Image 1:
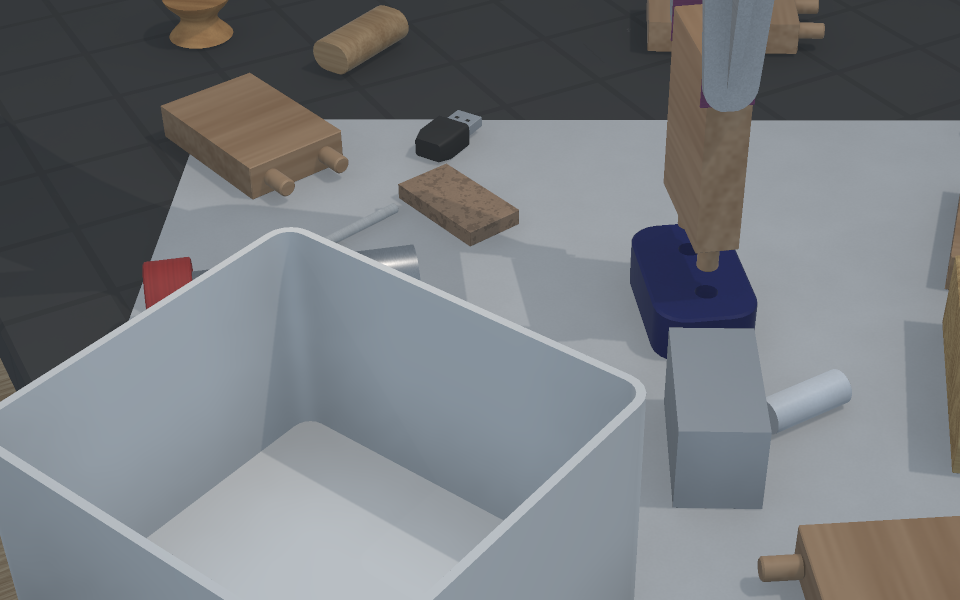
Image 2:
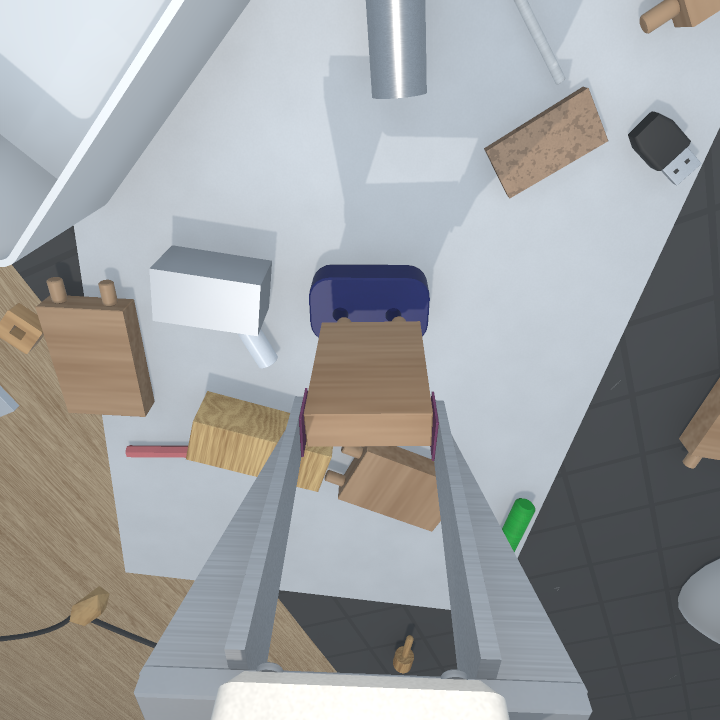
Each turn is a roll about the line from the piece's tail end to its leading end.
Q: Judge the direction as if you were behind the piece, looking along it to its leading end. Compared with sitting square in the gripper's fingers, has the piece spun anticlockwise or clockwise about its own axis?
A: Anticlockwise
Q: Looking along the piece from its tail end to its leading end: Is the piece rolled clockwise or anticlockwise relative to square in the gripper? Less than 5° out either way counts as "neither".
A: neither
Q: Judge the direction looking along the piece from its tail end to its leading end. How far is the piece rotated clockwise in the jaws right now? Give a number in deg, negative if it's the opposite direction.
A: -2.7
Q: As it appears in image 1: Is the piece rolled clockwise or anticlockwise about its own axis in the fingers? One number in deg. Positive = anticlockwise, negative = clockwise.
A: 2.7
